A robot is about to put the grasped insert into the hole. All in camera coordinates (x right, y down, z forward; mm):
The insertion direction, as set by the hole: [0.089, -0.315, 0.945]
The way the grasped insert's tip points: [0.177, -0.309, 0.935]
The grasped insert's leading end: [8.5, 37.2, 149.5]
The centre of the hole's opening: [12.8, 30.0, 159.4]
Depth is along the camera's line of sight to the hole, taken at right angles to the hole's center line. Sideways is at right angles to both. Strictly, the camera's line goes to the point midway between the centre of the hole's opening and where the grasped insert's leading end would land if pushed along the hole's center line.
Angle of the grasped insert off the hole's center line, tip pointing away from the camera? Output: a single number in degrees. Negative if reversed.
0

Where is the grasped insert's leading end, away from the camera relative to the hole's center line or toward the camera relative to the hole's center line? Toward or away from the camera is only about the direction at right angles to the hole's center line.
Away

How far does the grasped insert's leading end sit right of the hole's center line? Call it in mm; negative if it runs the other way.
-3.2

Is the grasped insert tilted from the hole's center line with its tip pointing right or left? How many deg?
Right, 5°
